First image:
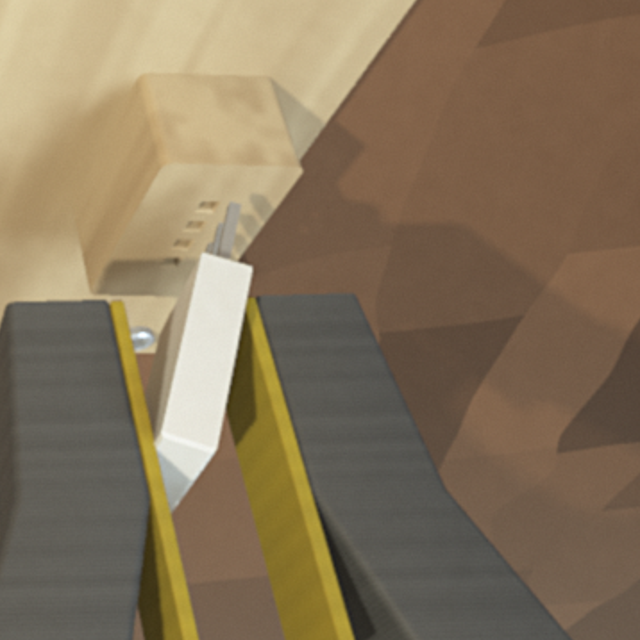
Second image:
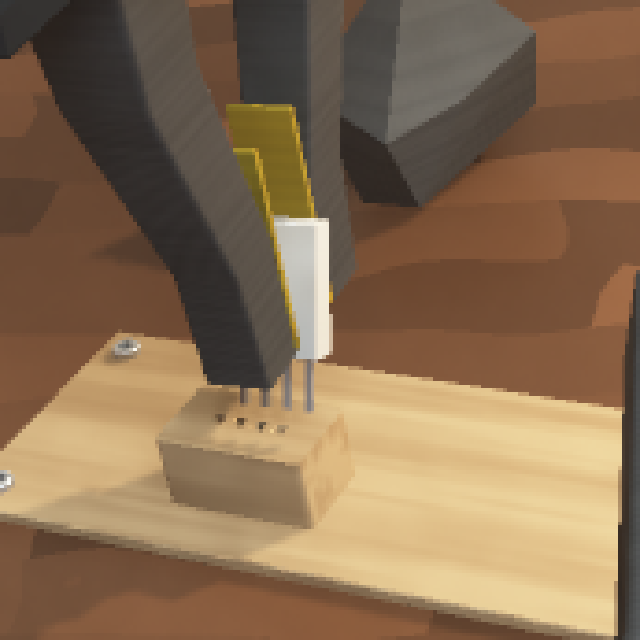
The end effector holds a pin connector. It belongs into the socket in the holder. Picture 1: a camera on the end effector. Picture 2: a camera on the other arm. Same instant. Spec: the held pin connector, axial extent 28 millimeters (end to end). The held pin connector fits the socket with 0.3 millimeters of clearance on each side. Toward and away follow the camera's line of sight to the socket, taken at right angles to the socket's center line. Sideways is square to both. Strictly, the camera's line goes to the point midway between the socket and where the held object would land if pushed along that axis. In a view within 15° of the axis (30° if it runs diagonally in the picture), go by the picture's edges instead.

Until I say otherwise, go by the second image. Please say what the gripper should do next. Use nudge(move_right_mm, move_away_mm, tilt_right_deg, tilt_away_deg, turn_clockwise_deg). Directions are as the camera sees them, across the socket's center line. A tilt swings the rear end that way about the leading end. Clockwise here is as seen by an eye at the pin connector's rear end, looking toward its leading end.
nudge(-4.6, 3.4, -12, -19, 5)
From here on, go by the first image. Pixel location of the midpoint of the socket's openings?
(188, 235)
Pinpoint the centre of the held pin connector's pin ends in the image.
(218, 236)
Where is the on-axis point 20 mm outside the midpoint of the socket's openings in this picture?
(234, 409)
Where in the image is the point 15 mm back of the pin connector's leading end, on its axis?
(190, 361)
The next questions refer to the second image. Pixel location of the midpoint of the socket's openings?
(248, 423)
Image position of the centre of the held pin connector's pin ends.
(277, 407)
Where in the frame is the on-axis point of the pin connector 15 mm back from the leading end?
(276, 305)
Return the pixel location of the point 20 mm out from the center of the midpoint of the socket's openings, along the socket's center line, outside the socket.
(221, 309)
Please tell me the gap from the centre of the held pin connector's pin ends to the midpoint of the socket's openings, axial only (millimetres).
4
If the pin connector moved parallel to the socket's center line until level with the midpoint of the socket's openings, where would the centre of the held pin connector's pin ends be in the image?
(282, 429)
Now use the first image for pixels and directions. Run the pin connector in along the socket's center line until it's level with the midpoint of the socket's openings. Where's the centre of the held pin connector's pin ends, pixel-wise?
(208, 204)
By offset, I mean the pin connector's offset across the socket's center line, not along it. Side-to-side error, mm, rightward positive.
3 mm
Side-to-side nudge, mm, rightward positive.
-3 mm
